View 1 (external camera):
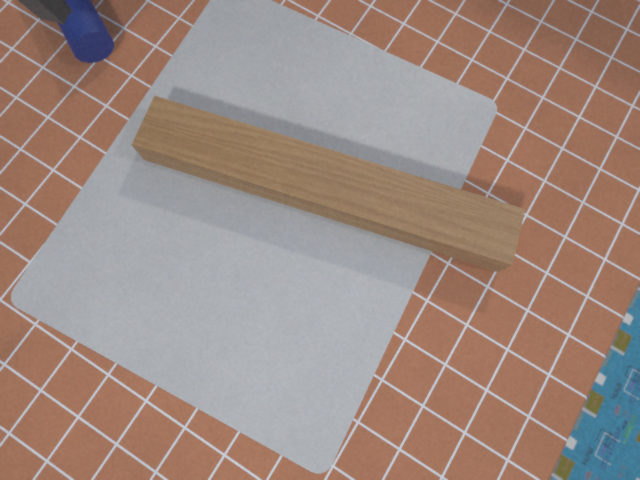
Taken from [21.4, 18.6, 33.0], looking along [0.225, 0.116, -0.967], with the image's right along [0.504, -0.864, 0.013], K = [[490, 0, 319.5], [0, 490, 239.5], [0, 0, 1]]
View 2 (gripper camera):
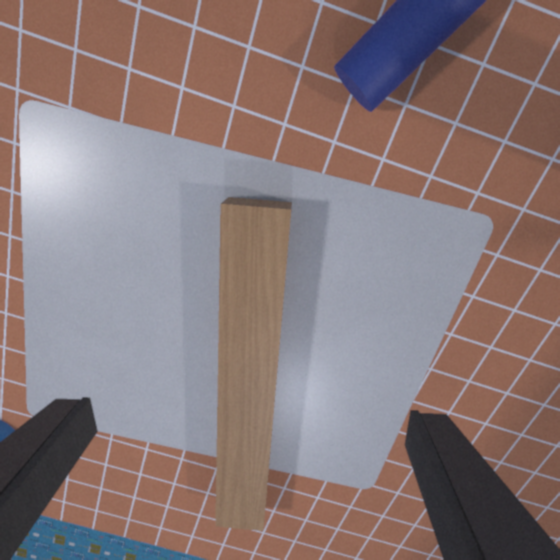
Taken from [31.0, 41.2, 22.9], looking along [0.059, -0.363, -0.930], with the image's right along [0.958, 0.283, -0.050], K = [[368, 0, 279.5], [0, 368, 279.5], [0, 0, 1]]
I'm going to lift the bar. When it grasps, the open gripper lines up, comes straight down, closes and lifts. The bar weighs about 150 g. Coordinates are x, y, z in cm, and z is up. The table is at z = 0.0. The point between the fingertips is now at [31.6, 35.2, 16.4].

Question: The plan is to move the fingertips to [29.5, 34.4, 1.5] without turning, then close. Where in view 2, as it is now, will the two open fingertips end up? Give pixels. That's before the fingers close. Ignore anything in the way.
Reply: [185, 242] and [300, 244]

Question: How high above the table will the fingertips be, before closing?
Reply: 1.5 cm

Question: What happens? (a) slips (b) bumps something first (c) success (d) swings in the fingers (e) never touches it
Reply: c
